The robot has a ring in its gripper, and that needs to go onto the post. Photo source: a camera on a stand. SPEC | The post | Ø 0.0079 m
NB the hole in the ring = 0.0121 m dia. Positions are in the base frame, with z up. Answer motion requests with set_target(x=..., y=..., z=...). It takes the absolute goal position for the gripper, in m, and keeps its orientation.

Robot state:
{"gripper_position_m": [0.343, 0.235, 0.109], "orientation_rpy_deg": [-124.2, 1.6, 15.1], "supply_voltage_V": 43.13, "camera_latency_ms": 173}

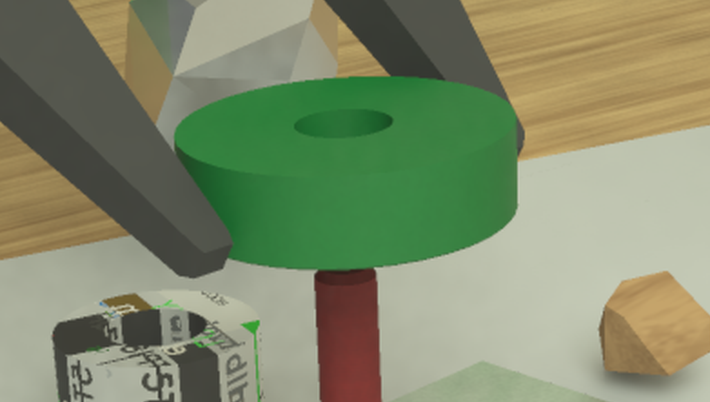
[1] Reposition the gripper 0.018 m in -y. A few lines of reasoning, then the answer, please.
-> Now at [0.343, 0.235, 0.109]
Move by [0.000, -0.018, 0.000]
x: 0.343 + 0.000 = 0.343
y: 0.235 - 0.018 = 0.217
z: 0.109 + 0.000 = 0.109
Final answer: set_target(x=0.343, y=0.217, z=0.109)

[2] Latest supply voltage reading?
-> 43.13 V
